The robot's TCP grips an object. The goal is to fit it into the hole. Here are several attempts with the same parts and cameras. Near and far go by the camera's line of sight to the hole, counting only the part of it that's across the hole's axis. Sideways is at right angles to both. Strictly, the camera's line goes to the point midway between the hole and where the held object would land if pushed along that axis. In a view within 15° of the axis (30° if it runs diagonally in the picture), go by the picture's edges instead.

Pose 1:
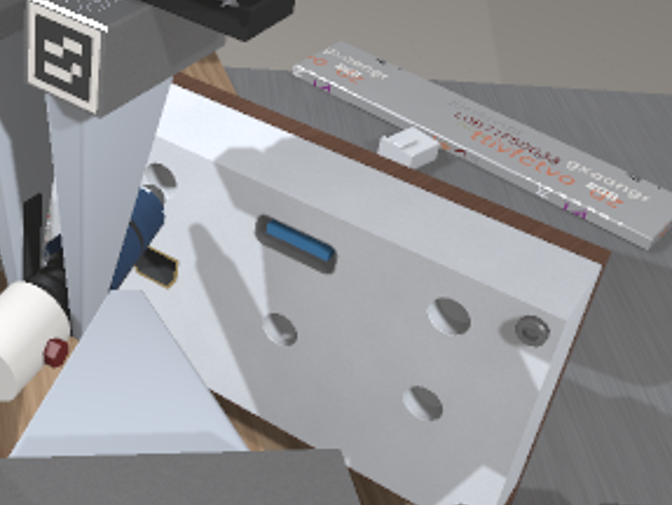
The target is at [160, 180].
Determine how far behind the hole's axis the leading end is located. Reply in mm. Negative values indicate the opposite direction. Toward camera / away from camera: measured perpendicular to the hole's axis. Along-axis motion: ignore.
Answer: -3.8
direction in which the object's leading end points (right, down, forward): [0.53, -0.54, 0.65]

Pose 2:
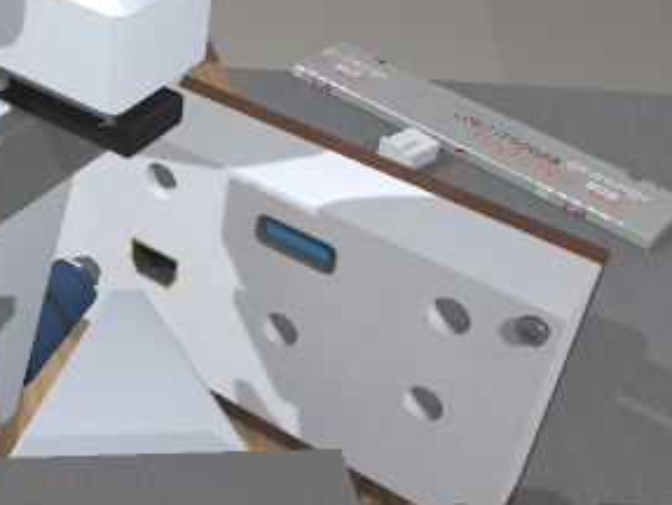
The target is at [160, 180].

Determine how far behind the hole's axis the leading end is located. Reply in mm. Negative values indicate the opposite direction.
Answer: +7.2

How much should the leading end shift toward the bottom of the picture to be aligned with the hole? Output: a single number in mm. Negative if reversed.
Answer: -6.0
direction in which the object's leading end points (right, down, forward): [0.59, -0.56, 0.58]

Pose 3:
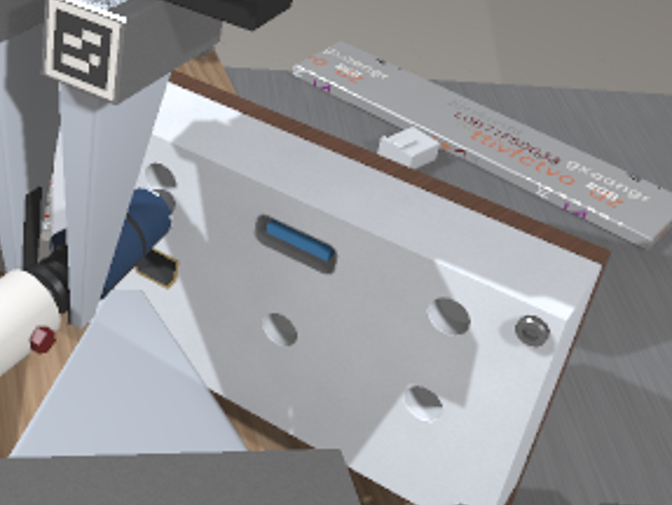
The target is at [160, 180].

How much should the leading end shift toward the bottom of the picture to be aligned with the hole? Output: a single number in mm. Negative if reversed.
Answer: -4.6
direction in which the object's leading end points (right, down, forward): [0.64, -0.48, 0.59]

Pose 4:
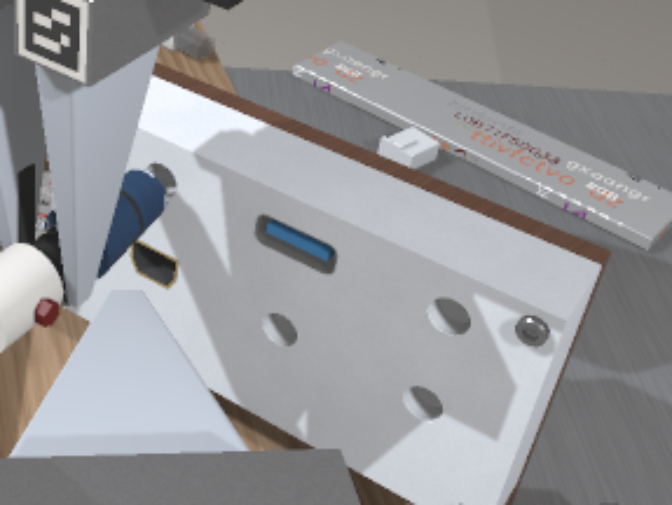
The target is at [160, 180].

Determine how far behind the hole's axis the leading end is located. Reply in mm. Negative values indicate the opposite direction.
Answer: 0.0

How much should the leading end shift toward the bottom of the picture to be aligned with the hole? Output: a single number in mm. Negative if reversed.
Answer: 0.0
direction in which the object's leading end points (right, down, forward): [0.59, -0.44, 0.68]

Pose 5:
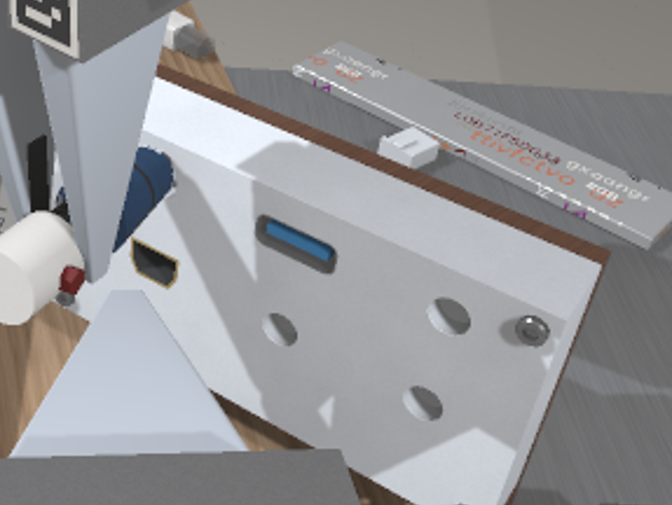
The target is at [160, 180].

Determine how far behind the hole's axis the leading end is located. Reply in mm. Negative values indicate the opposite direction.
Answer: -4.8

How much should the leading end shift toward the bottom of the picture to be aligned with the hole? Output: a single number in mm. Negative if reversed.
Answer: +3.4
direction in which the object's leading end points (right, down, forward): [0.50, -0.40, 0.76]

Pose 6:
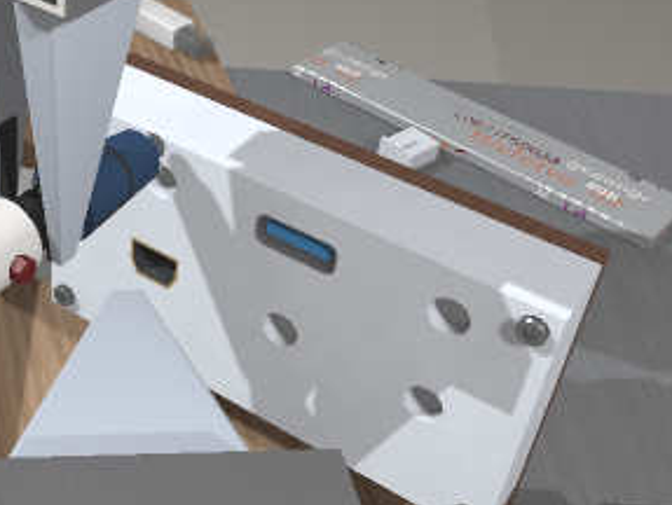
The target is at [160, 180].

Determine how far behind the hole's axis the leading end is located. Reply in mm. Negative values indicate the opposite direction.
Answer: -10.6

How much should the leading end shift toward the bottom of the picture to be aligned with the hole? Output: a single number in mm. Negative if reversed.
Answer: +8.0
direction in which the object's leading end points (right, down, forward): [0.64, -0.43, 0.64]
